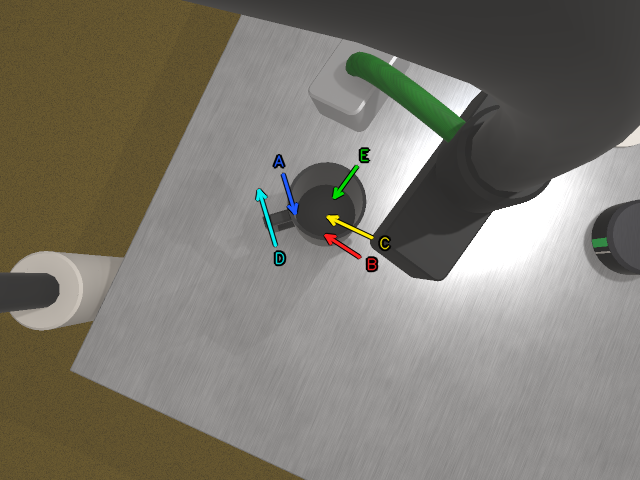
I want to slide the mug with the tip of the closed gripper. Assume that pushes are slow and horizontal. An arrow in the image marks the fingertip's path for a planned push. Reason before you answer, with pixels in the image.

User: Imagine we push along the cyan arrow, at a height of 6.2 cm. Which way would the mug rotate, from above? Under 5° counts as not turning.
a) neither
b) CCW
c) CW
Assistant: Center of mass: (320, 210)
Path: (275, 245) to (259, 190)
Looking along the push, its line passes 5.7 cm left of the center of mass.
Pushing on the left turns it clockwise.
Answer: c
